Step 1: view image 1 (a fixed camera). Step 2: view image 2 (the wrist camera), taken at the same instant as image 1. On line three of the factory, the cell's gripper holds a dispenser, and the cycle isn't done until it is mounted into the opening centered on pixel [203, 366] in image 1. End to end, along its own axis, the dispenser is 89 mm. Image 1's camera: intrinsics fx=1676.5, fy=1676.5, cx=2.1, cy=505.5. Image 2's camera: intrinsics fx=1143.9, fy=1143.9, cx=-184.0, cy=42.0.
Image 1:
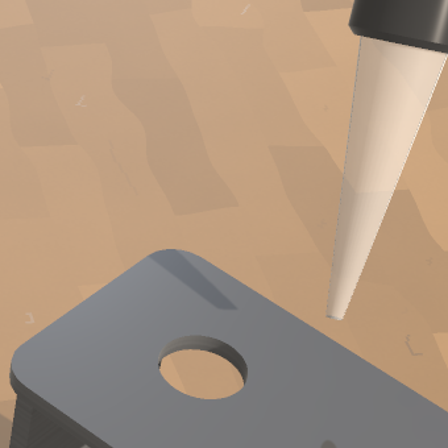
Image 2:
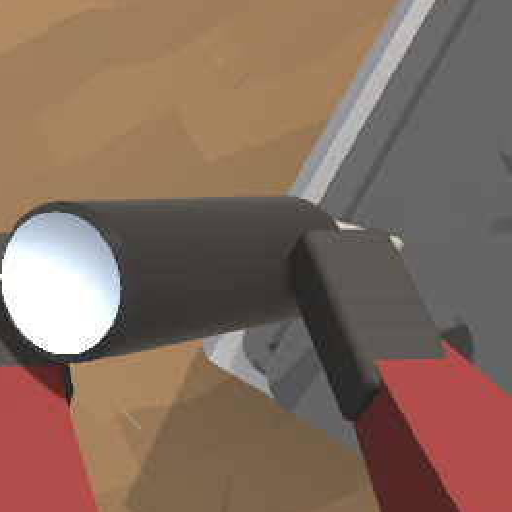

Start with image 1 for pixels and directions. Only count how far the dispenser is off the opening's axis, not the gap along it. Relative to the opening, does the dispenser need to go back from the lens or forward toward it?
Forward toward the lens, 7.7 mm.
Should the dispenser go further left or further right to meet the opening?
left
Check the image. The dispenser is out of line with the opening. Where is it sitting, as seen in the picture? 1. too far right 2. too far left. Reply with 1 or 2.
1
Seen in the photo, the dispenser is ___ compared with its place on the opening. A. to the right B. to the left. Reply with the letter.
A
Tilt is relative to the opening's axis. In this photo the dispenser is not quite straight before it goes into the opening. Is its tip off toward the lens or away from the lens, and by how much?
Toward the lens, 31°
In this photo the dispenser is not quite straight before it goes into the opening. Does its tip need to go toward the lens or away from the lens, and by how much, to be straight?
Away from the lens, 31°
